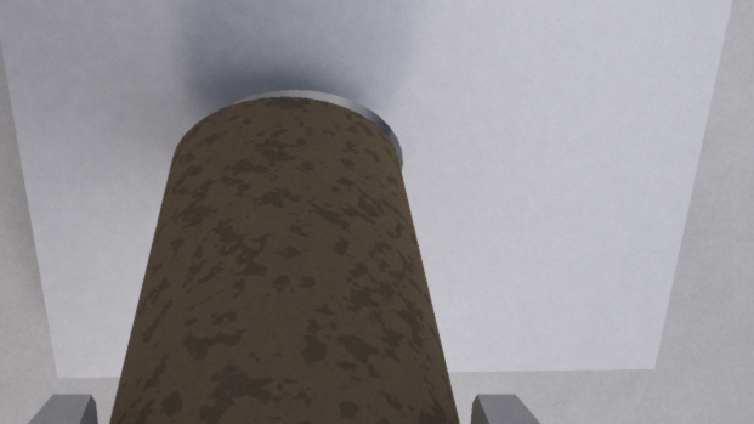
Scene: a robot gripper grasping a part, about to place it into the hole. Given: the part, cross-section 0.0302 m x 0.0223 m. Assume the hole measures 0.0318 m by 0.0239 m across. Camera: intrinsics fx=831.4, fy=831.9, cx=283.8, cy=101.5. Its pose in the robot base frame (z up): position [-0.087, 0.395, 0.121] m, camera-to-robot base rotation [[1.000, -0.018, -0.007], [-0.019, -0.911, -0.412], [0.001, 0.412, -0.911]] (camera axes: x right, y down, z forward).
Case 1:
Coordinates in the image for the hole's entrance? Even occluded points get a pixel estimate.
[293, 165]
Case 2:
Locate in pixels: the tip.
[285, 171]
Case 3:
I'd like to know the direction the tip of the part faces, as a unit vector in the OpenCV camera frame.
[0.00, -0.45, 0.89]
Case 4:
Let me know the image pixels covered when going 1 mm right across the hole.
6.9
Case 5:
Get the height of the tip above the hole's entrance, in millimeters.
9.6 mm
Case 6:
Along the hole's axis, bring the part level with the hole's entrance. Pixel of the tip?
[285, 139]
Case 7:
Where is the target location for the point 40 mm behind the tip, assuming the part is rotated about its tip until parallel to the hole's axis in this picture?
[286, 392]
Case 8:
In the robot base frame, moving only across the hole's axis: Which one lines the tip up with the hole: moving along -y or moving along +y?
-y
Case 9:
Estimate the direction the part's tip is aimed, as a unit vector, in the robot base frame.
[0.00, 0.05, -1.00]
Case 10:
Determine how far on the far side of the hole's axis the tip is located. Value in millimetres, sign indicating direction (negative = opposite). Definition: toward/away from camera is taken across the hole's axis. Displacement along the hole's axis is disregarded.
-4.3
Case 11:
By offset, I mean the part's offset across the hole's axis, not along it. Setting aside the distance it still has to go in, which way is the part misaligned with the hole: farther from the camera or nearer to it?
Nearer
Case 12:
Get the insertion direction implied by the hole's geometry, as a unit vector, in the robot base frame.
[0.00, 0.00, -1.00]
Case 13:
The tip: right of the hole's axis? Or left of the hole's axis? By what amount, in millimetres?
Left, 1.1 mm
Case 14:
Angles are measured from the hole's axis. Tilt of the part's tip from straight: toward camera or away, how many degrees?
Toward, 3°
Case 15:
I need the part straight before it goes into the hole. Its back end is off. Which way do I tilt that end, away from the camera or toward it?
Toward the camera.
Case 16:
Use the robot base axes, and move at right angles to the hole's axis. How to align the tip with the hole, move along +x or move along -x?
+x
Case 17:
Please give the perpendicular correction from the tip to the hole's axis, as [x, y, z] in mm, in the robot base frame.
[1.1, -4.3, 0.0]
